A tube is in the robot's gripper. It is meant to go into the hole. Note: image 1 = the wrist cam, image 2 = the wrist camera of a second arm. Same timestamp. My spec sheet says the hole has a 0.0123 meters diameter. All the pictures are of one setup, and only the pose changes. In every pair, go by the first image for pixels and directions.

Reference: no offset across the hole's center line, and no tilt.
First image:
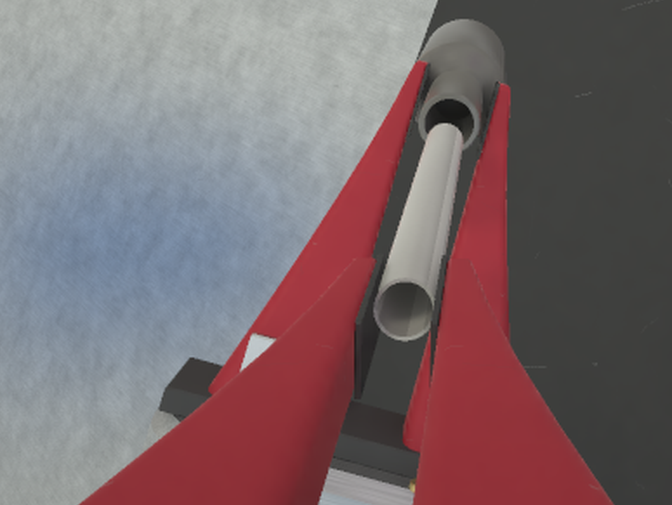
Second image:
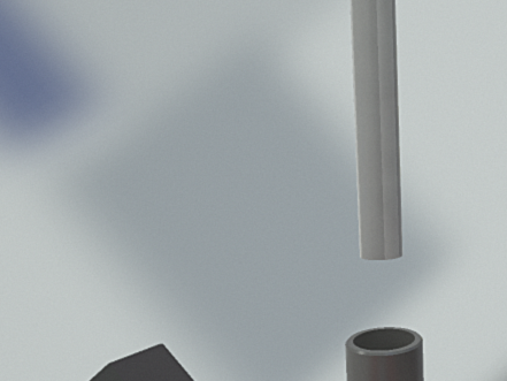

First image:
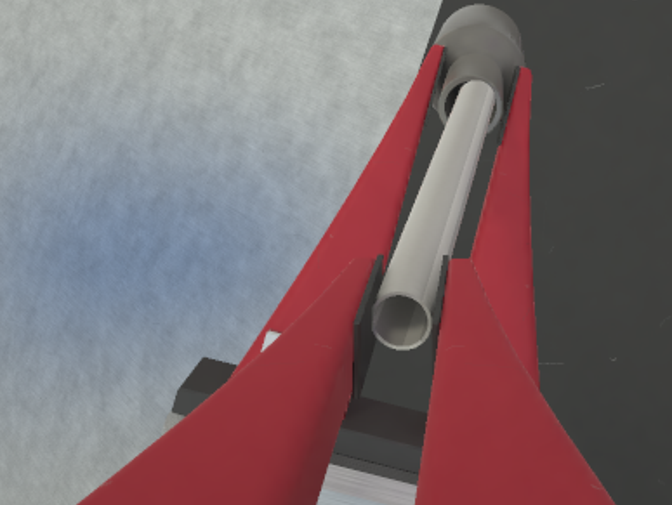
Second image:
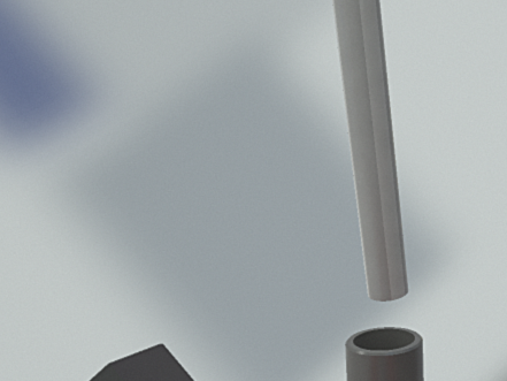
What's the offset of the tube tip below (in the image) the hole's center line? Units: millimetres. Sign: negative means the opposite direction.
-3.9
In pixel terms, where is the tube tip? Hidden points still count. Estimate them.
(476, 97)
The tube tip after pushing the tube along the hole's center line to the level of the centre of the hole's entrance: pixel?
(477, 90)
